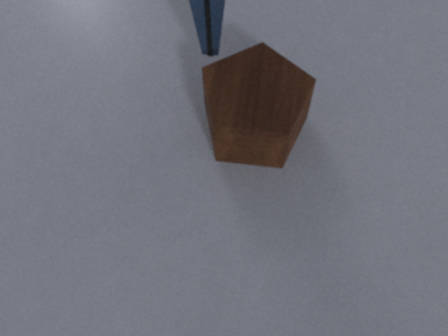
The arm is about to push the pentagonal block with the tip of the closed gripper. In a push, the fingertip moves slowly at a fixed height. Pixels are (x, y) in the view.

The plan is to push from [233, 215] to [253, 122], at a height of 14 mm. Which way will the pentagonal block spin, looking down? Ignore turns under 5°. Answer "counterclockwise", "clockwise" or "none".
none

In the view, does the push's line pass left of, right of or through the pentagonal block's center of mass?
Through it

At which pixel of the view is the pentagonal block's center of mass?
[255, 108]

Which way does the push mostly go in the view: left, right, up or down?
up
